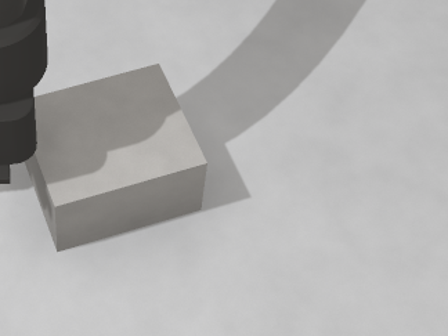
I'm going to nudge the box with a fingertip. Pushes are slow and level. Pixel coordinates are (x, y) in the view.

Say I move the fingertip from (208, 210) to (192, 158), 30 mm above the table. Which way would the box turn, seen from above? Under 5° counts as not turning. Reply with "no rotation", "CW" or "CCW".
CCW
